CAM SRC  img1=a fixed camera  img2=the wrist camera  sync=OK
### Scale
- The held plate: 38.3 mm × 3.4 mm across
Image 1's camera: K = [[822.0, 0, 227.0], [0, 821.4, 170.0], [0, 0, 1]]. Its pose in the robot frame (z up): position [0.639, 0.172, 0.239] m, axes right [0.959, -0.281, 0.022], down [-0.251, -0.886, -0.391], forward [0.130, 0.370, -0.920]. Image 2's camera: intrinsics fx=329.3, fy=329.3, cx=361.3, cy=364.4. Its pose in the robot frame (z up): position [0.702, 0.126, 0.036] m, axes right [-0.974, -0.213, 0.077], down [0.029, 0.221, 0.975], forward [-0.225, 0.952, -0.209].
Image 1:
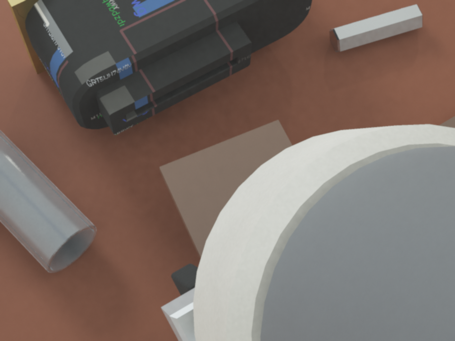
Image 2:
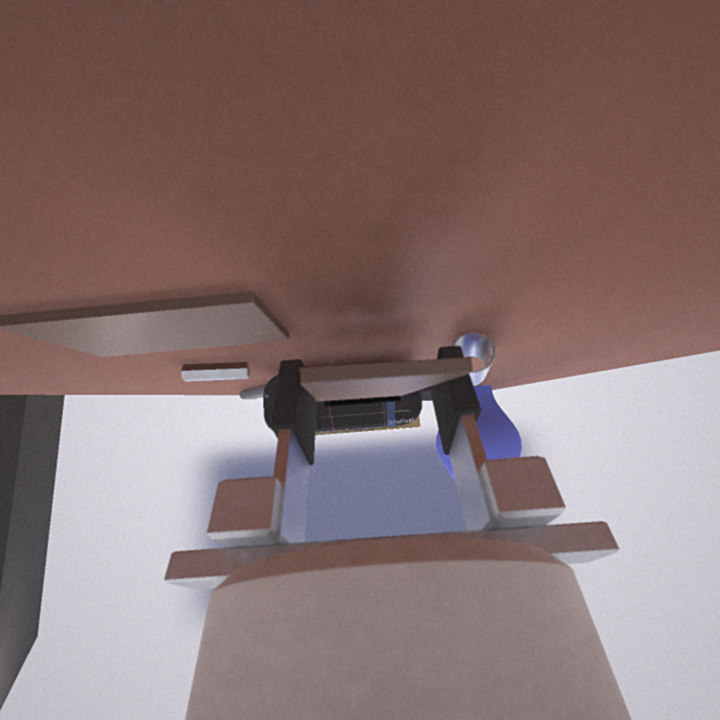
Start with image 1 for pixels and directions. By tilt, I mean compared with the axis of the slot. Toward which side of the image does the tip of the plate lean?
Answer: Right
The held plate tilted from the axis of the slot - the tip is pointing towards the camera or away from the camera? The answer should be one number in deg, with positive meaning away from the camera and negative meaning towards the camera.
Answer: 4.9
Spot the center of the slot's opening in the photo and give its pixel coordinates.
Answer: (182, 89)
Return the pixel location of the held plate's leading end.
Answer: (219, 145)
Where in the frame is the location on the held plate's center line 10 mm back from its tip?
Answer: (233, 173)
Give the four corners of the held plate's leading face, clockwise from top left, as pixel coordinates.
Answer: (159, 166), (278, 119), (277, 124), (160, 171)
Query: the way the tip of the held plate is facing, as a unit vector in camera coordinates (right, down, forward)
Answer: [-0.41, -0.82, 0.40]
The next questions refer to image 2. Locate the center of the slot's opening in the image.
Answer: (362, 399)
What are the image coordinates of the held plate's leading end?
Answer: (360, 394)
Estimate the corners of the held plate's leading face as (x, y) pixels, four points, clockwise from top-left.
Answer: (317, 393), (402, 387), (402, 395), (317, 401)
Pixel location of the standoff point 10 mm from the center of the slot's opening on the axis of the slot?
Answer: (361, 397)
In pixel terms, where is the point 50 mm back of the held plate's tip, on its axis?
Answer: (373, 382)
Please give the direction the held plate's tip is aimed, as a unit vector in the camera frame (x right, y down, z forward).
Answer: [-0.08, 0.16, 0.98]
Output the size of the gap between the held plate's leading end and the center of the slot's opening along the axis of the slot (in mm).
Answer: 21.8 mm
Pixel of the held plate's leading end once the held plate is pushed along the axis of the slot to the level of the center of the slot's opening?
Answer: (362, 399)
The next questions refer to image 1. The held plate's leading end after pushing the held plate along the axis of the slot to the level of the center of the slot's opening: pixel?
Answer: (182, 89)
